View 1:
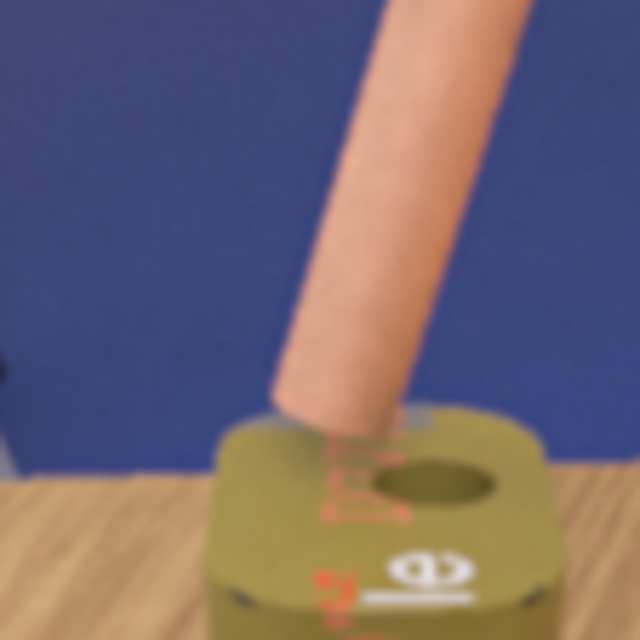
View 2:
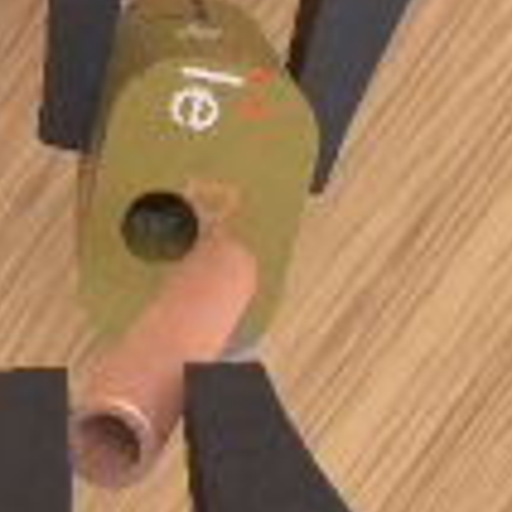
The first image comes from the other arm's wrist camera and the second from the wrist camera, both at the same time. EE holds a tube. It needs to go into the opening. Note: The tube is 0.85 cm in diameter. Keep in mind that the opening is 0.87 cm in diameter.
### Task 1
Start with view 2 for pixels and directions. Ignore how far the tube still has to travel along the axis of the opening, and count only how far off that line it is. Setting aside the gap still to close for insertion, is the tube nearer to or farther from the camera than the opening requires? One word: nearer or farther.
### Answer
farther
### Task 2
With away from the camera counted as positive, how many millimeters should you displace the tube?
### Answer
-5 mm
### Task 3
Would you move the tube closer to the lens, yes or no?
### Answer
Yes
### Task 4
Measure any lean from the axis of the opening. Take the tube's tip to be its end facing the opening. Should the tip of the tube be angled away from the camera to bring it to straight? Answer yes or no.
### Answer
no
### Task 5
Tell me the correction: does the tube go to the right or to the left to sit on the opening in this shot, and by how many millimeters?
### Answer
To the left, 5 millimeters
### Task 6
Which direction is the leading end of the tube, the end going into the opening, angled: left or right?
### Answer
right
